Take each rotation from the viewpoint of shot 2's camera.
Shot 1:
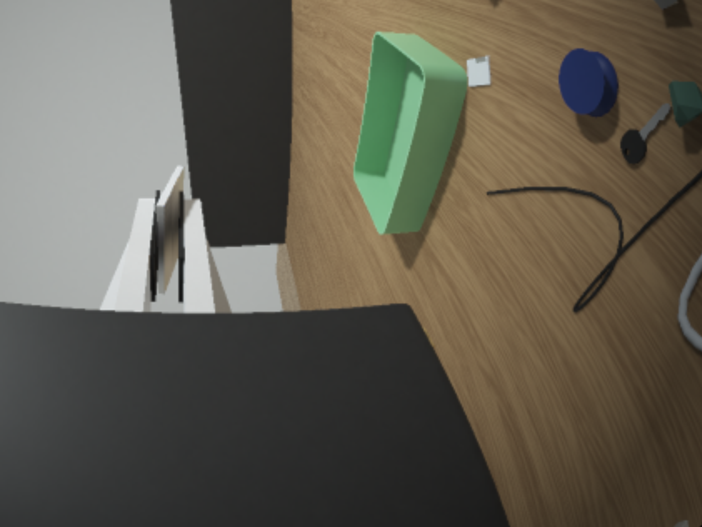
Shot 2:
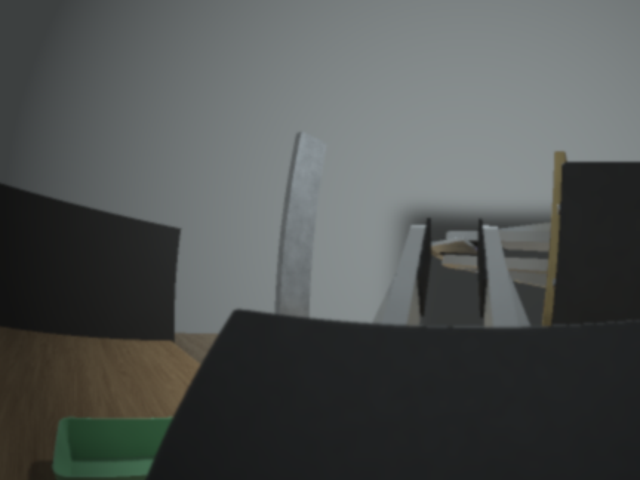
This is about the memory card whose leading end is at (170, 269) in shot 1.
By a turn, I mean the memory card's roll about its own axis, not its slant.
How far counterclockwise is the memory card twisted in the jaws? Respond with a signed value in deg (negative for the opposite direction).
13
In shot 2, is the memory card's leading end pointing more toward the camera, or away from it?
toward
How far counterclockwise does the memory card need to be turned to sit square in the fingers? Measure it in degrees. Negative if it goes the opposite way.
-13
